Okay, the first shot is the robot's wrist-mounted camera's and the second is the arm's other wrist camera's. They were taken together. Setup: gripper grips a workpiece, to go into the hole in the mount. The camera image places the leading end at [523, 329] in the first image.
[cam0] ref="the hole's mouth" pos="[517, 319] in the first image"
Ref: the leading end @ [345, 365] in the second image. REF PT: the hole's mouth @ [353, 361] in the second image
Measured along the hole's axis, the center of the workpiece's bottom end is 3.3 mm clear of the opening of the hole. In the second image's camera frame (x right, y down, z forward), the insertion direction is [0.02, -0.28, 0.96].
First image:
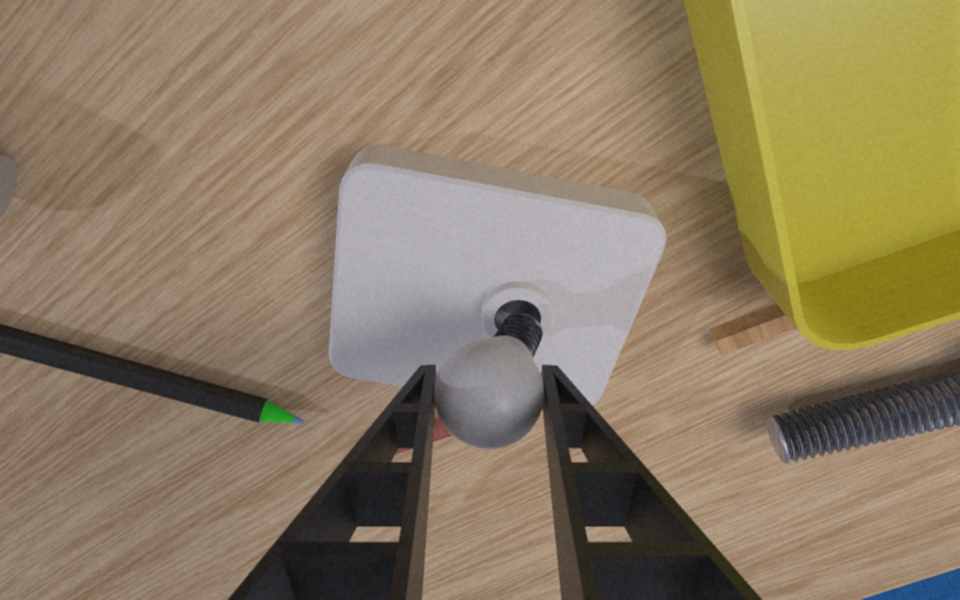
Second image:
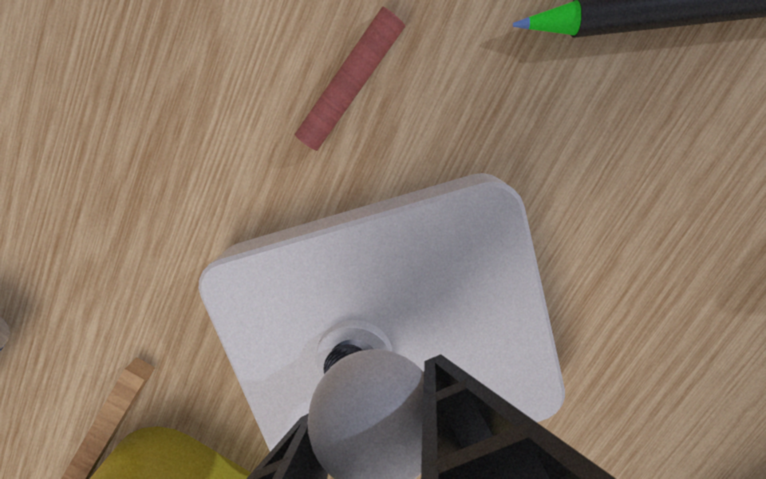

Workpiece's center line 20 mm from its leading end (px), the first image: [502, 366]
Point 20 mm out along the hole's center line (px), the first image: [521, 358]
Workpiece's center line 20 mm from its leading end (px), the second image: [362, 395]
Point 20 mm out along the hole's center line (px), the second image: [347, 403]
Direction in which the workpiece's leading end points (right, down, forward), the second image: [-0.29, -0.11, 0.95]
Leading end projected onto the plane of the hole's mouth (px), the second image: [346, 359]
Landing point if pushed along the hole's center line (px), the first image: [522, 323]
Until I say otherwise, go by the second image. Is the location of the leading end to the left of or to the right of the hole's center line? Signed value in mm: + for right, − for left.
-2.2
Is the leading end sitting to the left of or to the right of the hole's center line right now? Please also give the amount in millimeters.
2.2 mm left
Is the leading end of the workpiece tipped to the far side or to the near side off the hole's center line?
Far side
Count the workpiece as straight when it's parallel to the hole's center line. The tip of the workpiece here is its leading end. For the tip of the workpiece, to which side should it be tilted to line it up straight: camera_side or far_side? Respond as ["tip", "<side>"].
["tip", "camera_side"]
